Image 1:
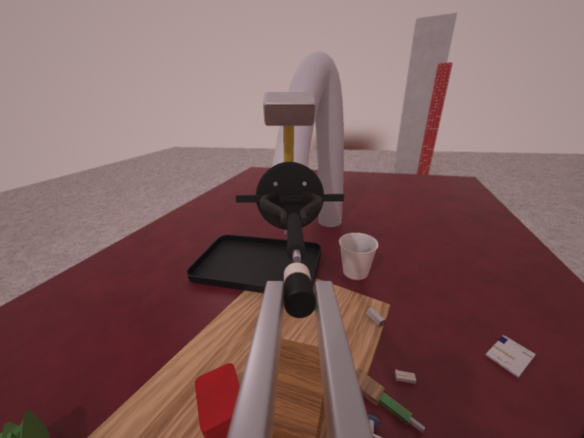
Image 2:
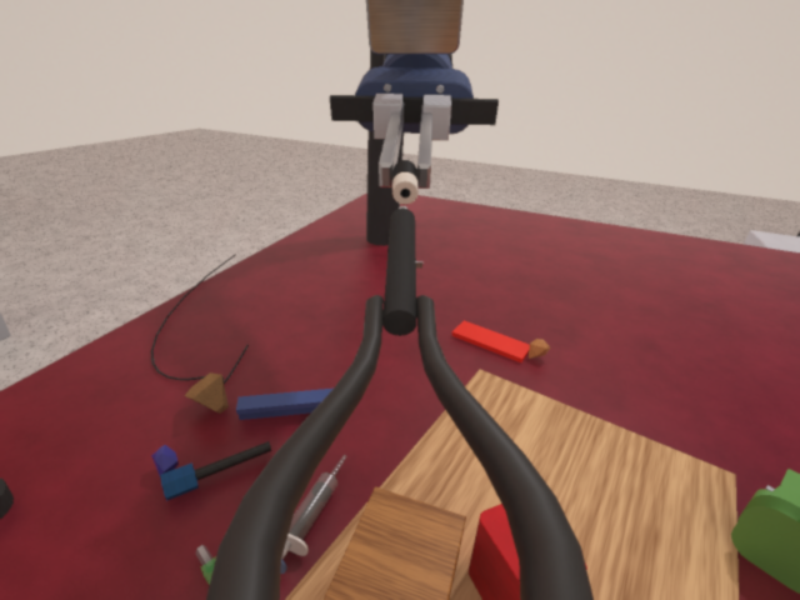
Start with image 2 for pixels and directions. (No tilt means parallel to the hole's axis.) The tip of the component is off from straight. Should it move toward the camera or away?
toward
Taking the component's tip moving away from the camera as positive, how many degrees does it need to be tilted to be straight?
-2°
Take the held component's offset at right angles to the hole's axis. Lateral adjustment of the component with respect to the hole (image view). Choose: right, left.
Right
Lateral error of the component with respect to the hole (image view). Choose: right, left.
Left
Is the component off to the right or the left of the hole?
It's off to the left.
